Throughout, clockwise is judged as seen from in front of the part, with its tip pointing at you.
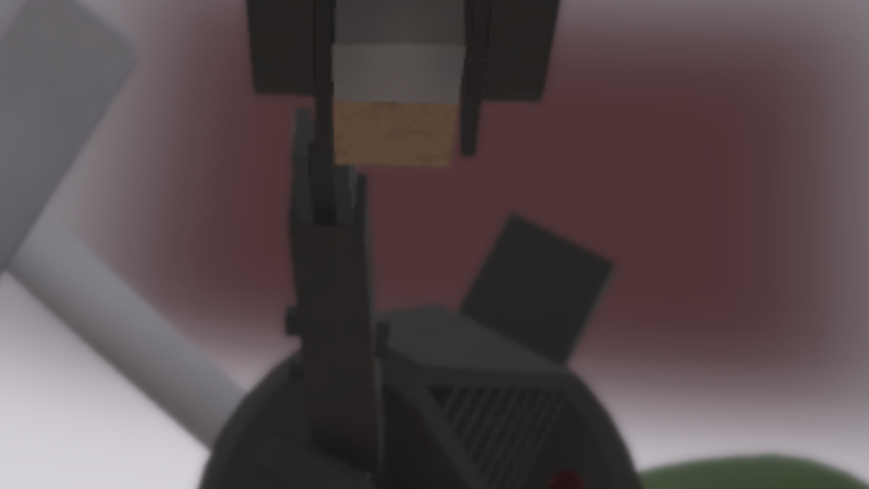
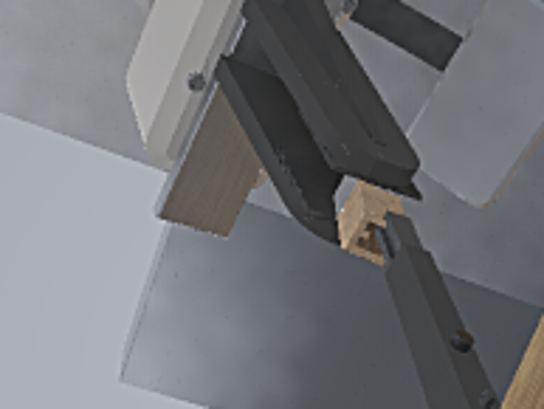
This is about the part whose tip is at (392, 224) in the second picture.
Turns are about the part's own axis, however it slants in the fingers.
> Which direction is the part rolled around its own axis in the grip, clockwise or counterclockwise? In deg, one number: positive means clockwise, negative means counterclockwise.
-26.9

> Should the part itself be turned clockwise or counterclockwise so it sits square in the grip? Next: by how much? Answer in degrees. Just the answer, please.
26.9° clockwise
